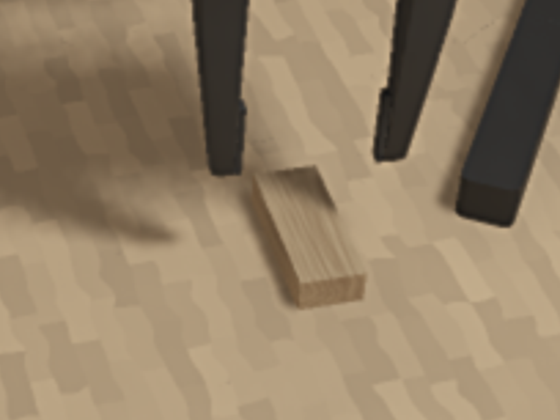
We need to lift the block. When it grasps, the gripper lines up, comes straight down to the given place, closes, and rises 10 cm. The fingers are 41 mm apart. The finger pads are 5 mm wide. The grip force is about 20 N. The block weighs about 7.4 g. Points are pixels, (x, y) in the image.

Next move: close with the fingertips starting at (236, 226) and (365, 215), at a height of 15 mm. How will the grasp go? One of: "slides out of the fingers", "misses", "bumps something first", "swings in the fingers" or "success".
misses
